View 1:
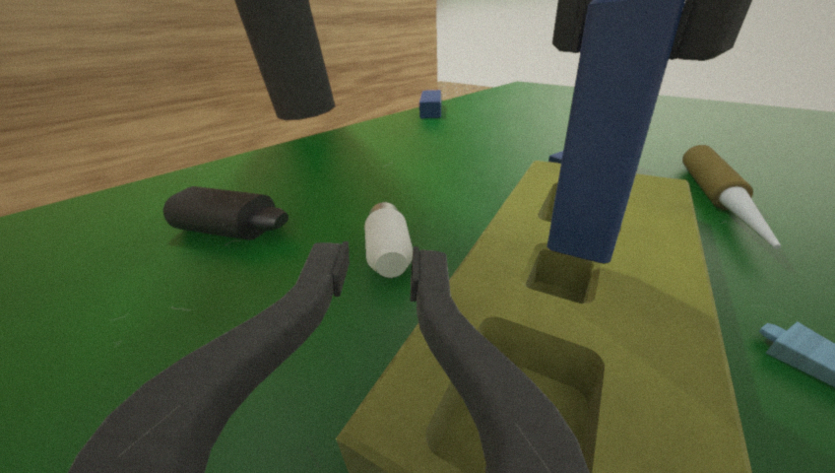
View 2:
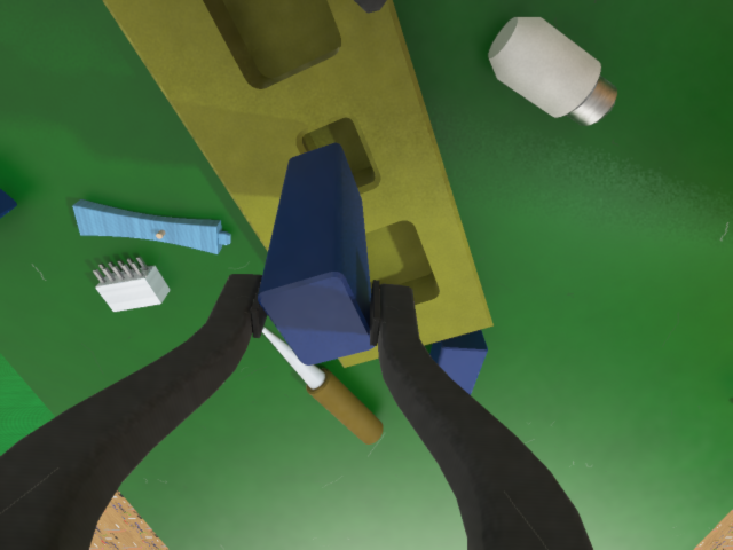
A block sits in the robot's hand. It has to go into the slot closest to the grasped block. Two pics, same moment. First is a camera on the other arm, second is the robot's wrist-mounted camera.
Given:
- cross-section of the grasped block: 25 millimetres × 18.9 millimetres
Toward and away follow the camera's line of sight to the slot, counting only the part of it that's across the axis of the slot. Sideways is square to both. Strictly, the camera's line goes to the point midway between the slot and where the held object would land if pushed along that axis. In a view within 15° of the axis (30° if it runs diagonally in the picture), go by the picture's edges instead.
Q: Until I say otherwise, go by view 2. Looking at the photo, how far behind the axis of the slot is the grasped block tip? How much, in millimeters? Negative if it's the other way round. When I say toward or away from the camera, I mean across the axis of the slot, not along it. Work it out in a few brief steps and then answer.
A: View 2: leading end at [326, 182], slot at [339, 161]
View 1: leading end at [583, 241], slot at [561, 269]
Let g be the gap along the axis, d the offset away from view 2's camera, and s the offset to the right in view 2
s ≈ -3.2 mm
In view 2 it looks 7.7 mm out along the axis: 0.35 g + 0.94 d + 0.03 s = 7.7
In view 1 it looks 11.2 mm out along the axis: 0.8 g + 0.48 d + 0.36 s = 11.2
Solving: g = 13.5 mm, d = 3.3 mm
Answer: 3.3
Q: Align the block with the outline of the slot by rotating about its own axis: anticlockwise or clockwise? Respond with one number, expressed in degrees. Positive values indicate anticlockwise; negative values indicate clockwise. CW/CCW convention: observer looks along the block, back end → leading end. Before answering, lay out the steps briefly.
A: Across its leading end, its midline runs from [303, 189] to [350, 174]
Matched to the slot, that would run from [304, 191] to [349, 172]
So it's rolled about 4° clockwise
Answer: 4
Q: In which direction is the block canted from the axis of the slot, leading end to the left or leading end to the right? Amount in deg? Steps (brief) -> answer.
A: Leading end at [326, 182]
50 mm back along its center line: [322, 273]
If it were straight, that would be at [310, 264]
The difference has a component of 13.6 px to the right
At about 4.07 px/mm, that's 13.6 / 4.07 = 3.3 mm
Its back end leans asin(3.3 / 50) = 4° that way, so its leading end points to the left
Answer: left, 4°
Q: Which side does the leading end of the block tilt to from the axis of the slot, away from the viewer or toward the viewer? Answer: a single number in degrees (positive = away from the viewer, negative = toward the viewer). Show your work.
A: Leading end at [326, 182]
50 mm back along its center line: [322, 273]
If it were straight, that would be at [310, 264]
The difference has a component of 7.7 px away from the viewer
At about 3.27 px/mm, that's 7.7 / 3.27 = 2.4 mm
Its back end leans asin(2.4 / 50) = 3° that way, so its leading end points toward the viewer
Answer: -3
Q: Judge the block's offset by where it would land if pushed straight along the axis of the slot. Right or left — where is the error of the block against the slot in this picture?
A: Left
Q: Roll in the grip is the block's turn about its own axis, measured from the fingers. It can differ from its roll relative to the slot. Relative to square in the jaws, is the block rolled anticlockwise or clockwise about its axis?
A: anticlockwise
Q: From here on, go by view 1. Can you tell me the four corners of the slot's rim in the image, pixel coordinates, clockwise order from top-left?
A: [541, 244], [596, 257], [587, 301], [524, 283]
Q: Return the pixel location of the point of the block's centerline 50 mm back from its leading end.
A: [620, 79]
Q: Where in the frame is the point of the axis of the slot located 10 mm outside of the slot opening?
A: [567, 247]
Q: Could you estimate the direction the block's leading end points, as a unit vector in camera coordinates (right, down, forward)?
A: [0.04, 0.88, 0.48]
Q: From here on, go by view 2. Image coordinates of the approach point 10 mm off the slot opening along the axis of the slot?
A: [337, 171]
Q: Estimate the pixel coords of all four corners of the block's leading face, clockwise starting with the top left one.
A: [289, 159], [338, 142], [361, 202], [316, 216]
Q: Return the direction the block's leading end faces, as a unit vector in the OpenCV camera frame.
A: [-0.06, -0.62, 0.78]
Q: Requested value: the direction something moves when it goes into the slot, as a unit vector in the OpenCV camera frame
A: [0.00, -0.58, 0.82]
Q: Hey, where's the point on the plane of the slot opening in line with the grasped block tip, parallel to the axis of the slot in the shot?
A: [329, 167]
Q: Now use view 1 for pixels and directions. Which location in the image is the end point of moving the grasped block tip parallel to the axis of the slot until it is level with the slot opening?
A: [575, 271]
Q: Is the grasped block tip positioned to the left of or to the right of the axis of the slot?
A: right
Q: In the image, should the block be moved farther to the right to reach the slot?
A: No
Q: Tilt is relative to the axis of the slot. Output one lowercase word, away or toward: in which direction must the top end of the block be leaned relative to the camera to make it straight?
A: toward
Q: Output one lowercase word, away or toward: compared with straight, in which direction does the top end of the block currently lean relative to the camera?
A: away
